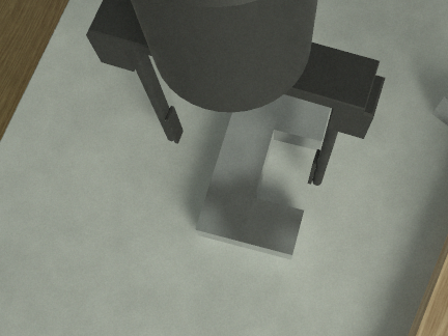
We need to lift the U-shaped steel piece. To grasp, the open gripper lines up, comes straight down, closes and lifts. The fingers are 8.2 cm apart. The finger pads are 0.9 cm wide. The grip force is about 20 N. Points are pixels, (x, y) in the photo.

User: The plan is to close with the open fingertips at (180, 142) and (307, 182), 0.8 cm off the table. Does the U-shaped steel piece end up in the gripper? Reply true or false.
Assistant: true
